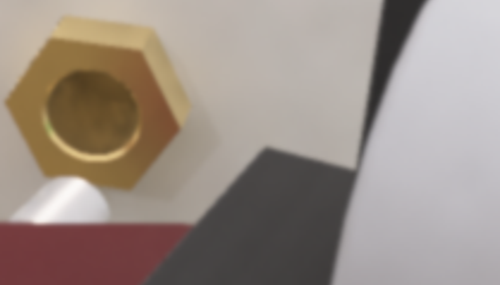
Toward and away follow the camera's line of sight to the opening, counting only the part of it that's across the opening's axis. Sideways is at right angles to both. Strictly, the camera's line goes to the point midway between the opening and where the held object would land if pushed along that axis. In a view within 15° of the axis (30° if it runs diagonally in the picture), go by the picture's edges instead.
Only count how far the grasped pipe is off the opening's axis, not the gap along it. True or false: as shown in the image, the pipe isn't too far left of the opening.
True

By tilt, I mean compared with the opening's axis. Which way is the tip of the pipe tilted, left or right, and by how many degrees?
Right, 11.3 degrees

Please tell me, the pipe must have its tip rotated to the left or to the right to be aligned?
To the left.

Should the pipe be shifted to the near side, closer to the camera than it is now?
No

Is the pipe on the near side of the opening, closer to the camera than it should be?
Yes

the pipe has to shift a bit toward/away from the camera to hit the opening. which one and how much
away, 3.8 mm
